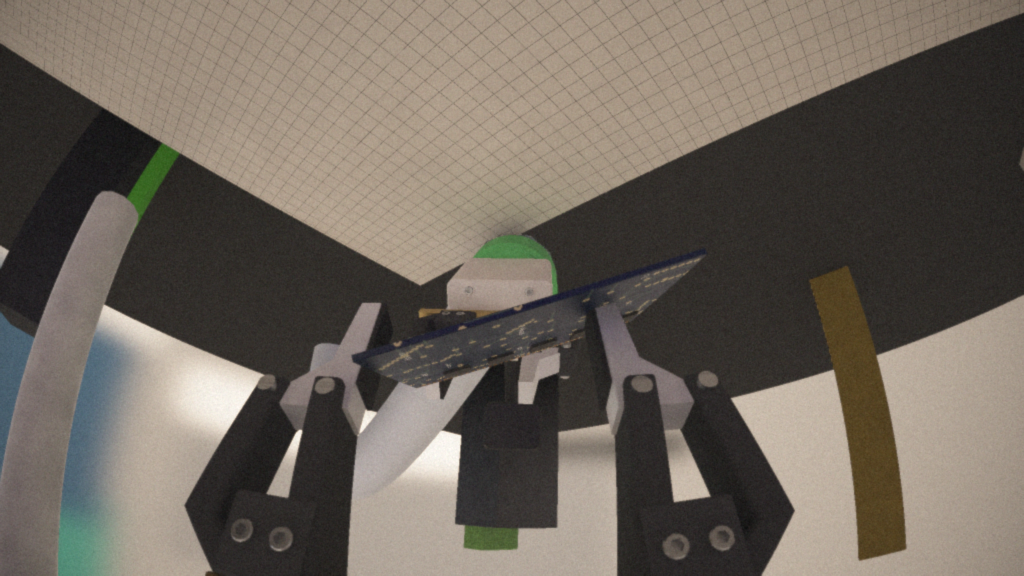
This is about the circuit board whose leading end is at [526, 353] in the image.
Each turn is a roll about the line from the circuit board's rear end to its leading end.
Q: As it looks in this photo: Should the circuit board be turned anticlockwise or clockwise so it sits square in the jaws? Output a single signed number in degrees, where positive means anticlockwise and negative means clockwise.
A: -17

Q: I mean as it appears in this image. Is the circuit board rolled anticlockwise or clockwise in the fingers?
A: Anticlockwise
